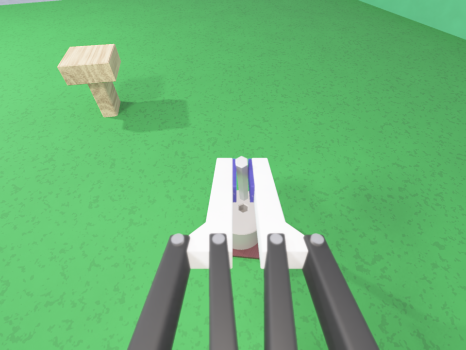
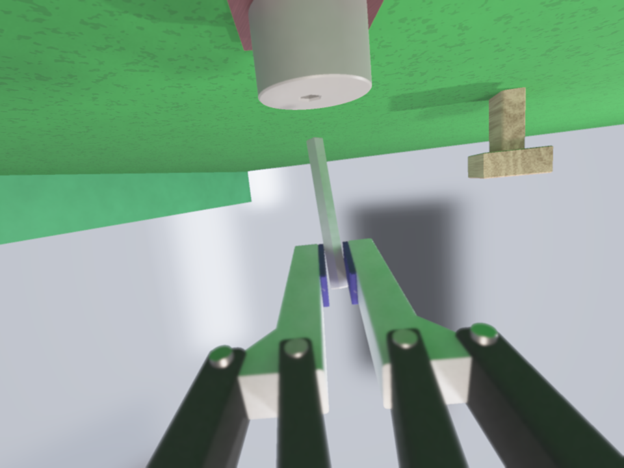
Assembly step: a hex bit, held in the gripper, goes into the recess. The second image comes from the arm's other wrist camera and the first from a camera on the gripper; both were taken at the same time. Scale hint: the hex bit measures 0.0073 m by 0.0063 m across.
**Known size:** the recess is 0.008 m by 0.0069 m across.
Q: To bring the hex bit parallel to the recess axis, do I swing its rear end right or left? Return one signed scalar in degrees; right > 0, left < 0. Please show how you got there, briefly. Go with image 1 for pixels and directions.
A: Tip at (243, 196)
50 mm back along its center line: (242, 167)
If it were straight, that would be at (247, 147)
The difference has a component of 3.9 px left
At about 1.73 px/mm, that's 3.9 / 1.73 = 2.3 mm
Its rear end leans asin(2.3 / 50) = 3° that way, so its tip points right
So: 3
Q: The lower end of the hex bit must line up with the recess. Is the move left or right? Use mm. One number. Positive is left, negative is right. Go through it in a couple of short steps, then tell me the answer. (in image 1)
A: Tip at (243, 196), recess at (243, 207)
Gap along the axis ≈ 15.5 mm
Pushed straight in, it lands at (243, 207)
Its miss has a component of 0.3 px left
Scale that way ≈ 1.24 px/mm
Offset = 0.3 / 1.24 = 0.2 mm
So: -0.2
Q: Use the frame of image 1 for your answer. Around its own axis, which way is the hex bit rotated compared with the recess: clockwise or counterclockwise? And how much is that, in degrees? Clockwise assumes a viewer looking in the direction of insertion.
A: Hard to tell from this view: somewhere between 13° clockwise and 18° counterclockwise. A closer look or another angle would help.
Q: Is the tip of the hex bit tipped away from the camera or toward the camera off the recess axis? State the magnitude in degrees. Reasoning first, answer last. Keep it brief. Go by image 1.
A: Tip at (243, 196)
50 mm back along its center line: (242, 167)
If it were straight, that would be at (247, 147)
The difference has a component of 17.4 px toward the camera
At about 1.22 px/mm, that's 17.4 / 1.22 = 14.3 mm
Its rear end leans asin(14.3 / 50) = 17° that way, so its tip points away from the camera
So: away, 17°
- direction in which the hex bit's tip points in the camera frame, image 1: [0.06, 0.41, 0.91]
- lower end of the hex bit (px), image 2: (314, 140)
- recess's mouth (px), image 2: (309, 98)
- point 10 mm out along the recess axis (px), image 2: (312, 125)
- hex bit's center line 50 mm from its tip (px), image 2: (336, 268)
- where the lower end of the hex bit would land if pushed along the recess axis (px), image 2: (310, 98)
